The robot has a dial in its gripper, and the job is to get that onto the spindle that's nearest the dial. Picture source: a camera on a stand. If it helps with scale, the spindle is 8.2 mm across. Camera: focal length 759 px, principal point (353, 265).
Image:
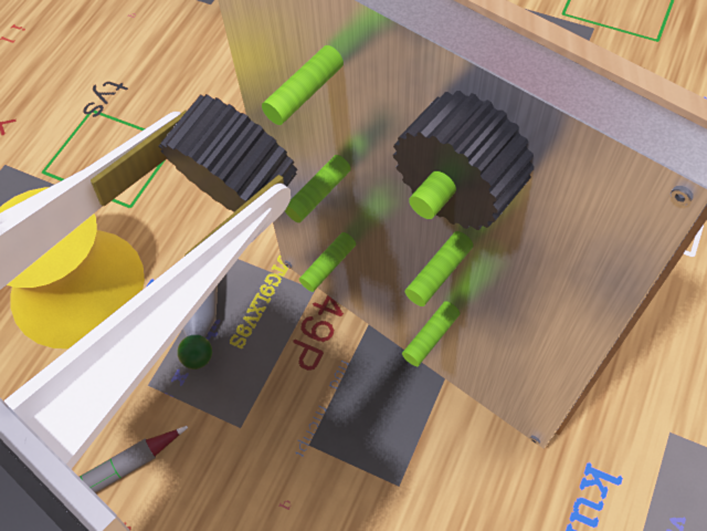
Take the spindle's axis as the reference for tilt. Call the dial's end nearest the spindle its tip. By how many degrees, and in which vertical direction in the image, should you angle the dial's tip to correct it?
8° down
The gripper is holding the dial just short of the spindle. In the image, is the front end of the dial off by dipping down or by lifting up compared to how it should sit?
up
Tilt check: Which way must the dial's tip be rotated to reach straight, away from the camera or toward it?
The tip must be rotated 8° away from the camera.
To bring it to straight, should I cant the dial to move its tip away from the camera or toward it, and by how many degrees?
Tip away from the camera, 8°
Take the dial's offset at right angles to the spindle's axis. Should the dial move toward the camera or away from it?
away
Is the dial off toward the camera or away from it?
toward
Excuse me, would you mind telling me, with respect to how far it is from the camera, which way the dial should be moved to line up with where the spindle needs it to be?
Farther from the camera
